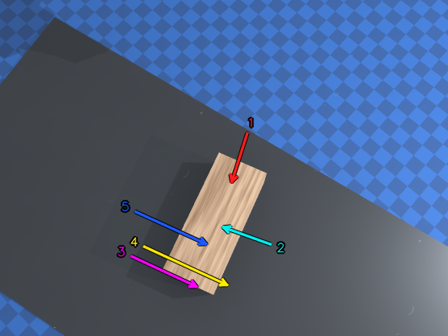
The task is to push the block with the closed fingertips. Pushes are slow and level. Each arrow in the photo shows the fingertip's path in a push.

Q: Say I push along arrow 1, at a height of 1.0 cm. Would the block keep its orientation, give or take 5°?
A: Yes.
